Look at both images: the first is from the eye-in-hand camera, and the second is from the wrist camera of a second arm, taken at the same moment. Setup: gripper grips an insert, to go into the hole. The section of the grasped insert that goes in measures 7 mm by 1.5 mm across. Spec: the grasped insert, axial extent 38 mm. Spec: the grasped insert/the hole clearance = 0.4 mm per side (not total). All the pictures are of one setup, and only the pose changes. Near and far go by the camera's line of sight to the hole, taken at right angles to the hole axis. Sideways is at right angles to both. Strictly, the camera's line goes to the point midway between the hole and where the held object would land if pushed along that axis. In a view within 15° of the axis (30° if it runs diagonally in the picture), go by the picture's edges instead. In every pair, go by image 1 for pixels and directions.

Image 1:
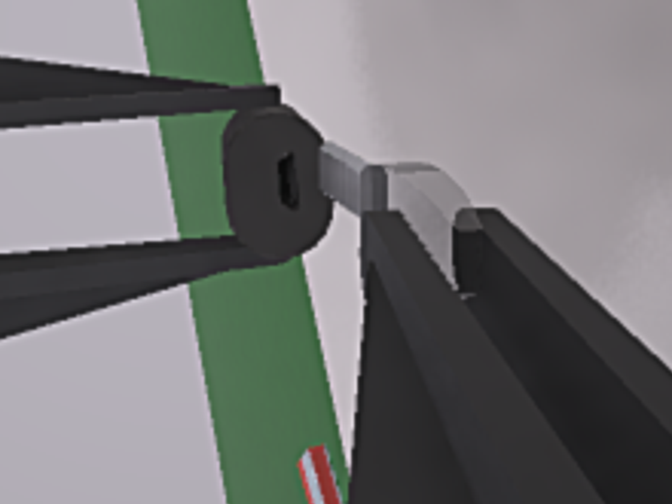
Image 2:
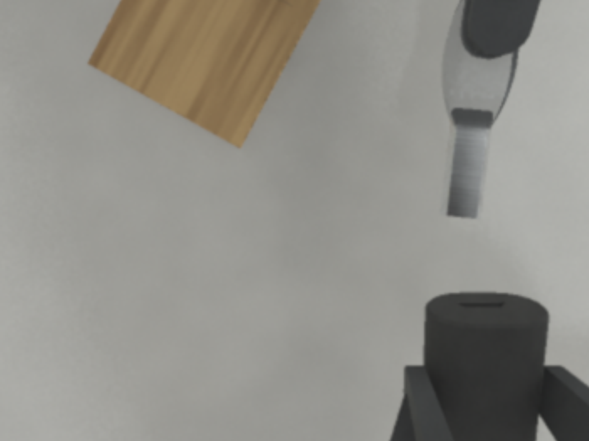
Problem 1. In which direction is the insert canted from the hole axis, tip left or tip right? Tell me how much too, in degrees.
13° left
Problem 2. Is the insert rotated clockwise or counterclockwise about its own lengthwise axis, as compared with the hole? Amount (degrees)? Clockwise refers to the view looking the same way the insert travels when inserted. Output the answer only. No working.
3° clockwise
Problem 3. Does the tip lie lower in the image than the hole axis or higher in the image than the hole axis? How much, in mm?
3.9 mm higher
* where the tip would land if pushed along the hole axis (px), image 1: (312, 154)
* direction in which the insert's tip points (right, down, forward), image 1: [-0.21, -0.09, 0.97]

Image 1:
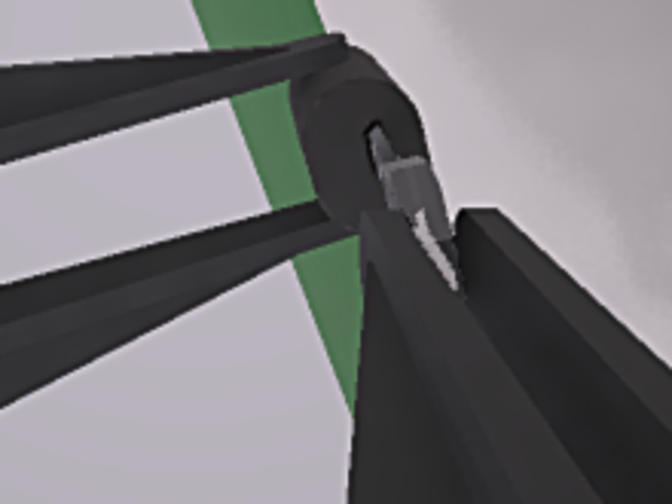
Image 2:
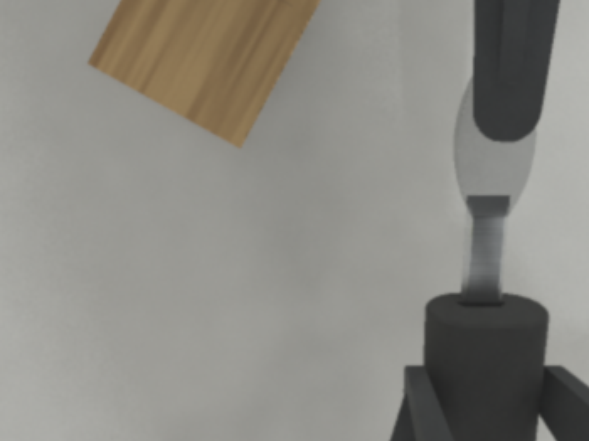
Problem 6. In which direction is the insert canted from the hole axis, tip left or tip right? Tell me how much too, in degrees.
0°
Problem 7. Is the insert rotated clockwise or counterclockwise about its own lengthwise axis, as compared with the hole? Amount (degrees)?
0°
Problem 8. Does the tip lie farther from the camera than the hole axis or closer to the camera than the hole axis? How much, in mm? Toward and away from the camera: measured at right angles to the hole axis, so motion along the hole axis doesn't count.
0.0 mm
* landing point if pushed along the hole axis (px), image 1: (377, 151)
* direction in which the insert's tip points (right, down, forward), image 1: [0.03, -0.16, 0.99]

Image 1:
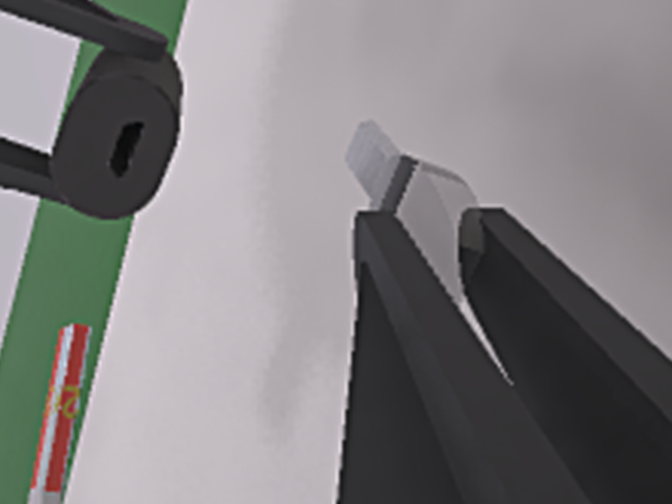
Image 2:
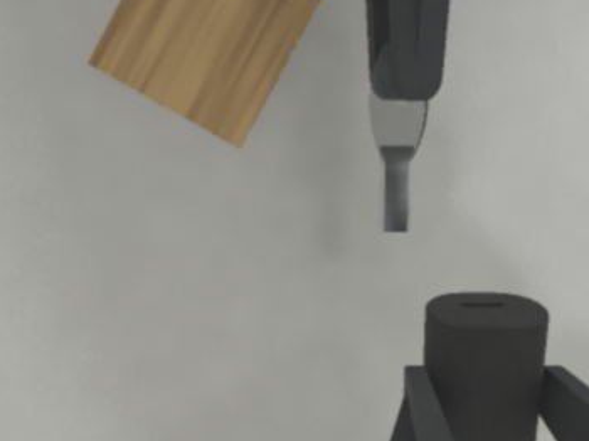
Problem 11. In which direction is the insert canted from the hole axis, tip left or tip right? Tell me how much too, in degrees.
4° left
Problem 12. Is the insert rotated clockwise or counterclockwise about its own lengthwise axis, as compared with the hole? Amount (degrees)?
1° counterclockwise
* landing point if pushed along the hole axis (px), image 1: (349, 130)
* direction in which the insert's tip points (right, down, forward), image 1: [-0.07, -0.21, 0.97]
